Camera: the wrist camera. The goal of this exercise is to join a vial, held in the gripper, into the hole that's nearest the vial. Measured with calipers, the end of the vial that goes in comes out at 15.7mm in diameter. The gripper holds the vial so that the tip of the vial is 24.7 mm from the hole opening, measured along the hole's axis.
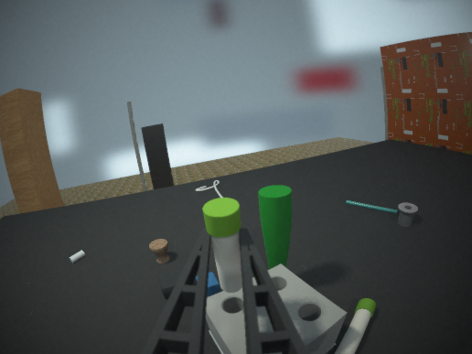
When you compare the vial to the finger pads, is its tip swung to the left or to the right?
right

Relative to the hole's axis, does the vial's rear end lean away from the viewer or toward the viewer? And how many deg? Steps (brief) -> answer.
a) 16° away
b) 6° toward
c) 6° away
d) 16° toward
Tip at (232, 284)
50 mm back along its center line: (223, 228)
If it were straight, that would be at (221, 223)
The difference has a component of 4.9 px toward the viewer
At about 0.88 px/mm, that's 4.9 / 0.88 = 5.6 mm
Its rear end leans asin(5.6 / 50) = 6° that way, so its tip points away from the viewer
So: b

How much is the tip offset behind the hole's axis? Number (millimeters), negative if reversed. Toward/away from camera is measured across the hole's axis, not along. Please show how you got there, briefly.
Tip at (232, 284), hole at (233, 304)
Gap along the axis ≈ 24.7 mm
Pushed straight in, it lands at (235, 306)
Its miss has a component of 2.3 px toward the viewer
Scale that way ≈ 0.97 px/mm
Offset = 2.3 / 0.97 = 2.4 mm
So: -2.4
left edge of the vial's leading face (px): (221, 286)
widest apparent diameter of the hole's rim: 22 px
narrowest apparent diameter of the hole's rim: 16 px
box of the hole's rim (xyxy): [222, 296, 244, 312]
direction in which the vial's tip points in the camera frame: [0.11, 0.93, 0.34]
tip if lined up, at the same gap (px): (229, 282)
